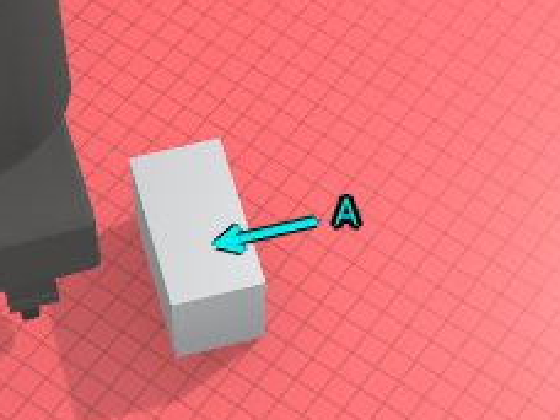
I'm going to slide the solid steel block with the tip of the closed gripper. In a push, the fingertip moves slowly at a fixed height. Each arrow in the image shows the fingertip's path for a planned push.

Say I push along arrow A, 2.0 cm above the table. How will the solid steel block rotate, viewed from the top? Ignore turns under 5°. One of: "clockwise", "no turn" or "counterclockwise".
no turn

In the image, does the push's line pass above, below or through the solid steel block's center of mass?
Through it

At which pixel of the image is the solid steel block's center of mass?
(197, 248)

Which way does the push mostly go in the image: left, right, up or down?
left

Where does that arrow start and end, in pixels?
From (314, 221) to (219, 243)
